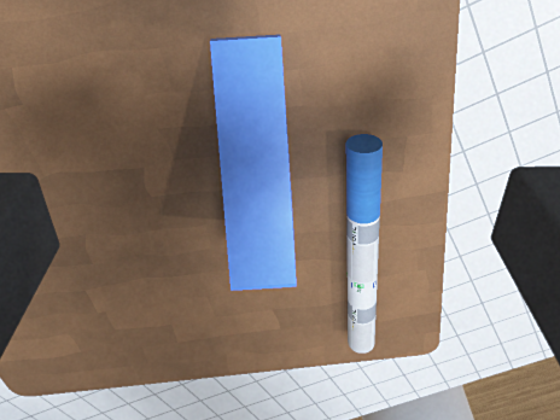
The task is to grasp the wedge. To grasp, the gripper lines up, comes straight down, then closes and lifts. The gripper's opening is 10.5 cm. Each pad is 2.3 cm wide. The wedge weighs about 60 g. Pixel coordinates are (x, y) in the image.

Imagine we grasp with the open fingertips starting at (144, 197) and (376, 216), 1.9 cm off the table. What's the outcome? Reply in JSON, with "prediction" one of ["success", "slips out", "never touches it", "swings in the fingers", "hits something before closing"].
{"prediction": "success"}
